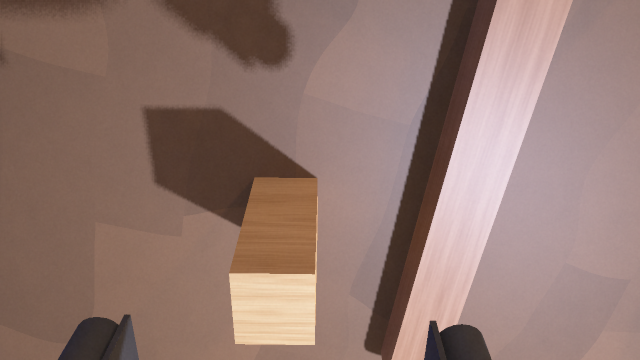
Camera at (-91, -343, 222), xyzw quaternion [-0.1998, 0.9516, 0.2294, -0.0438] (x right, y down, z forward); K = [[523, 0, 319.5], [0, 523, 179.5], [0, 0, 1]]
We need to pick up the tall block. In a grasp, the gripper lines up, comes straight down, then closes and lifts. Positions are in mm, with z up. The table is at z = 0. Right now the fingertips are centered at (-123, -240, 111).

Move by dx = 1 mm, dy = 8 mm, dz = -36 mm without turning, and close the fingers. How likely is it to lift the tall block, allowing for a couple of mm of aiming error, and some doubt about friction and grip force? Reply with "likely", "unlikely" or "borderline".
borderline

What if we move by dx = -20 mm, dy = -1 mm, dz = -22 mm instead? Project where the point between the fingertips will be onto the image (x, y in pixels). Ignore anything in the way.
(345, 307)

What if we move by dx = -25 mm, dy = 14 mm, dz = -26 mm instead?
(339, 335)

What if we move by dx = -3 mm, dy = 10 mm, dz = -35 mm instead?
(286, 290)

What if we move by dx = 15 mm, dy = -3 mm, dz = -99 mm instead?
(269, 162)

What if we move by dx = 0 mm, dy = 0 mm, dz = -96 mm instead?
(297, 183)

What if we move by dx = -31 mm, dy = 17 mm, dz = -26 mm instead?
(351, 346)
